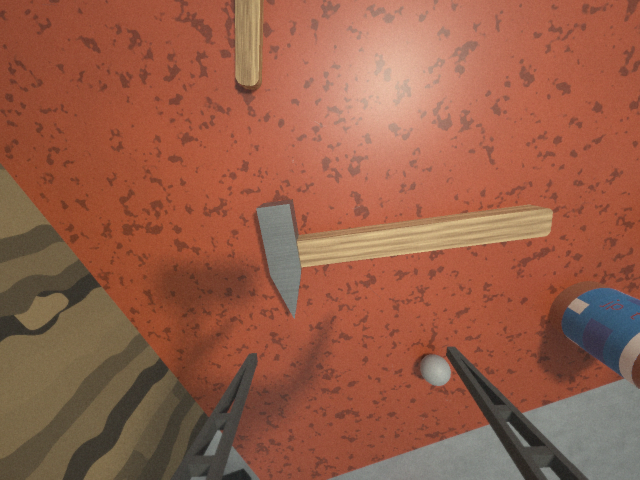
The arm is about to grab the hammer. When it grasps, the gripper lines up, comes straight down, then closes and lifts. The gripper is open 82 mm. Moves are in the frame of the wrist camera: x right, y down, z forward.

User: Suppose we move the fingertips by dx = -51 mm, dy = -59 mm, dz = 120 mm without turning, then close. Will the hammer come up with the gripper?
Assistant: Yes.

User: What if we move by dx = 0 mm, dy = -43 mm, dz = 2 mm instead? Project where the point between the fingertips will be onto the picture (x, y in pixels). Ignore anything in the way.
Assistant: [350, 253]

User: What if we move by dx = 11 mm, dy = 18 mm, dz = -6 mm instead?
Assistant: [379, 403]
